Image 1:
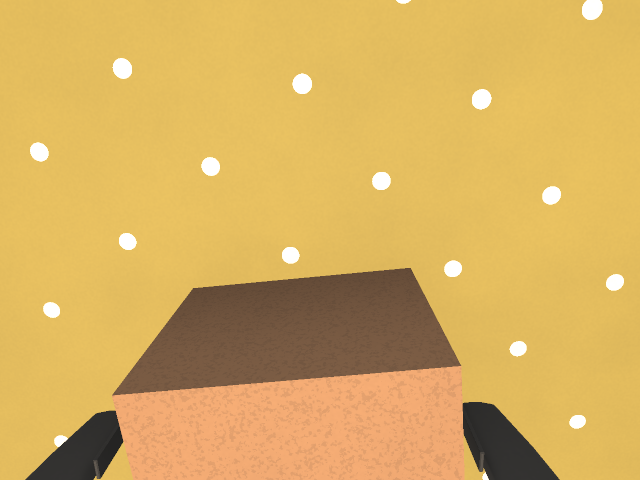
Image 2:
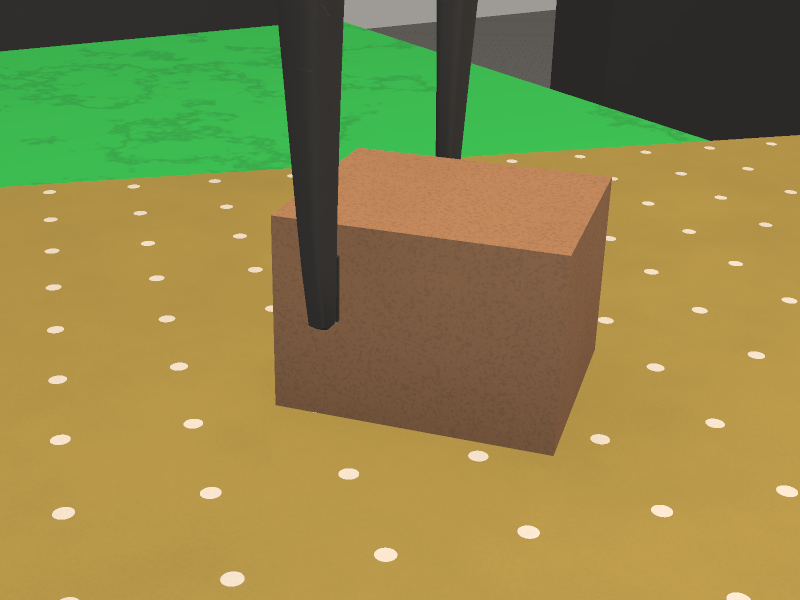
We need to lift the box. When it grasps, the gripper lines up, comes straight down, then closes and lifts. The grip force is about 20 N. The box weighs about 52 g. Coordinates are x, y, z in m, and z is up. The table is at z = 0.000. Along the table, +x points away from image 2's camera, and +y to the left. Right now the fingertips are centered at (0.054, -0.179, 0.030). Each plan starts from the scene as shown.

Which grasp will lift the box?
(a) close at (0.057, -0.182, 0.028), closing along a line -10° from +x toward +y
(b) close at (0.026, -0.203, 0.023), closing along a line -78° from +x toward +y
(a)
